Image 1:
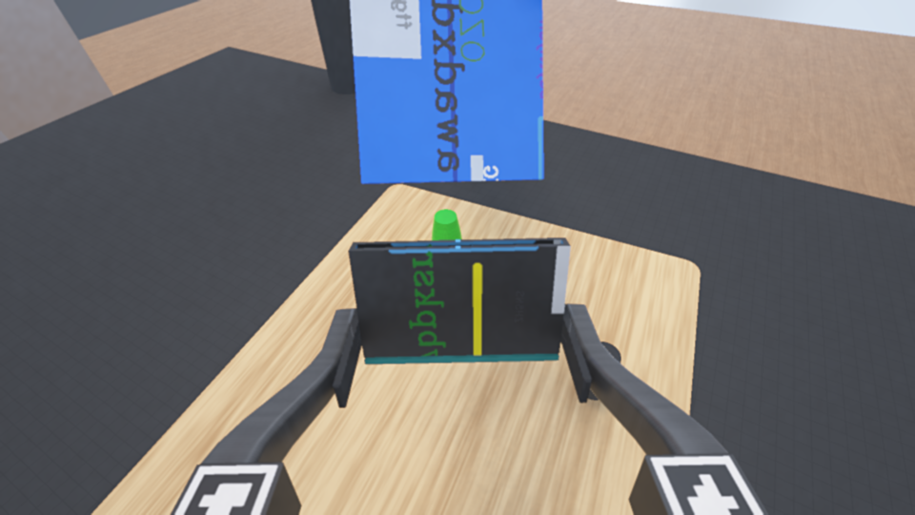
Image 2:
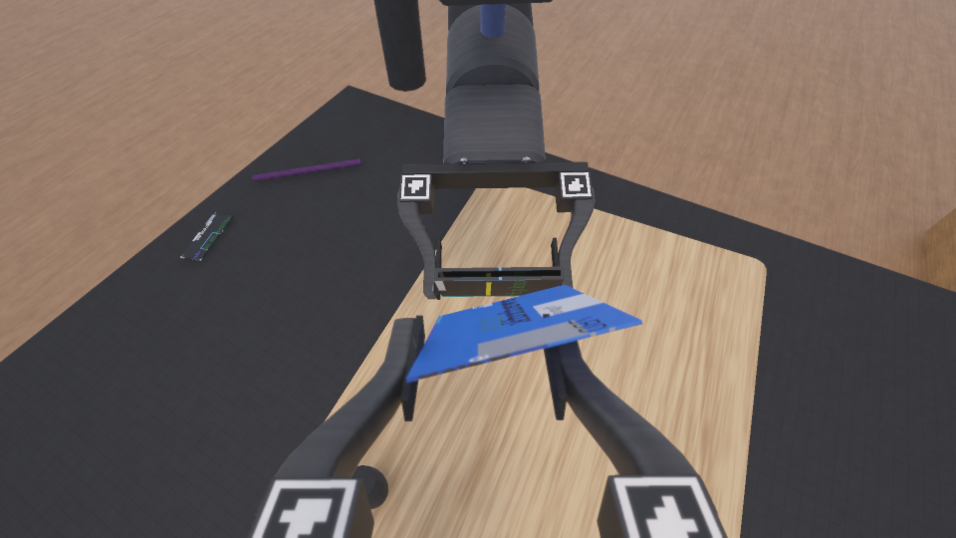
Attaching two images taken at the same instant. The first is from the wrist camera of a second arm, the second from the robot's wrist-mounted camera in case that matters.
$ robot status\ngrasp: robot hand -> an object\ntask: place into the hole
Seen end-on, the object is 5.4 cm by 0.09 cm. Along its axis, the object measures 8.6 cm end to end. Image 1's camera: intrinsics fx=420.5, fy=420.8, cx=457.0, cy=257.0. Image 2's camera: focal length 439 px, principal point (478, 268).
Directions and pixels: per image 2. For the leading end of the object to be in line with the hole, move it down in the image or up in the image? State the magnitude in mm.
Up, 15.2 mm
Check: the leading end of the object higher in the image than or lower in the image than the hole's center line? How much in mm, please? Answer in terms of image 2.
Lower, 15.2 mm
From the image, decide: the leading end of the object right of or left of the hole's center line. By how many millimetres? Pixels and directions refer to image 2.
Right, 0.4 mm
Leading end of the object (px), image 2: (502, 301)
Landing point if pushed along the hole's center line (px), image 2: (500, 306)
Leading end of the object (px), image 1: (456, 181)
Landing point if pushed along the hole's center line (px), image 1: (457, 223)
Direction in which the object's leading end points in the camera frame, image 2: [0.00, -0.06, 1.00]
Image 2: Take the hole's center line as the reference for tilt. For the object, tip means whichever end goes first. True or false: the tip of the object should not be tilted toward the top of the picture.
True
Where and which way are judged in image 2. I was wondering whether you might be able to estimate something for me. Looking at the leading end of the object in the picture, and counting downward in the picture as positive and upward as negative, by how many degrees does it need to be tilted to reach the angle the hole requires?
+18.0°
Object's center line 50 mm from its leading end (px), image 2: (511, 322)
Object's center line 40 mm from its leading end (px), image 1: (451, 35)
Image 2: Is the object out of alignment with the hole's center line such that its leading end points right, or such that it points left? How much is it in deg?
Left, 0.8°
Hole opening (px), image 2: (499, 273)
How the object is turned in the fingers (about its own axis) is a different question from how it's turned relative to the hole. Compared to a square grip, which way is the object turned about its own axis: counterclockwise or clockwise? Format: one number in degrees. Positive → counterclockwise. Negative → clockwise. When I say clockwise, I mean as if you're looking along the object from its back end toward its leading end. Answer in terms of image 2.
13.3
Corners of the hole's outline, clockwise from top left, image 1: (357, 244), (561, 239), (563, 243), (354, 248)
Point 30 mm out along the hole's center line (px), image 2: (502, 254)
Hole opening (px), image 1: (459, 243)
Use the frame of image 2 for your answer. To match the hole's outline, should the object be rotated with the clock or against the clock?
with
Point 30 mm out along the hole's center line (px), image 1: (456, 129)
